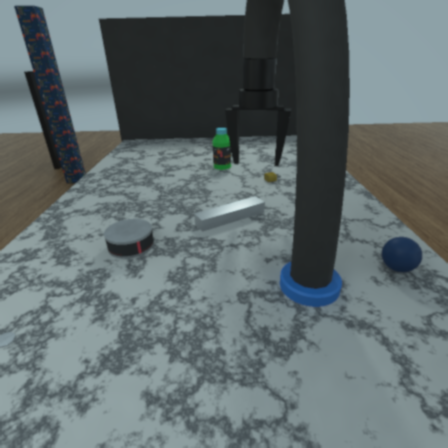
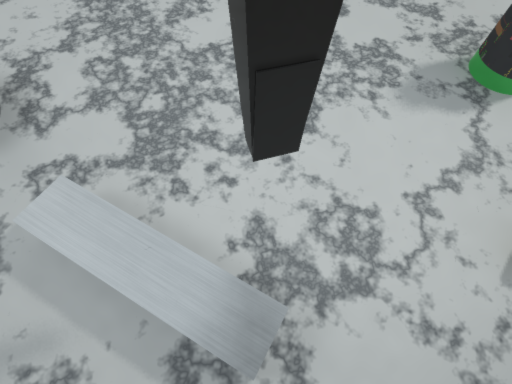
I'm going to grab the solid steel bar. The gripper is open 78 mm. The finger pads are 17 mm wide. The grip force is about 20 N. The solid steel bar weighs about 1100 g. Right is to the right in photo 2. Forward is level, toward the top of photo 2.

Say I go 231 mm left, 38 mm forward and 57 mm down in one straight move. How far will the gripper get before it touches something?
All the way
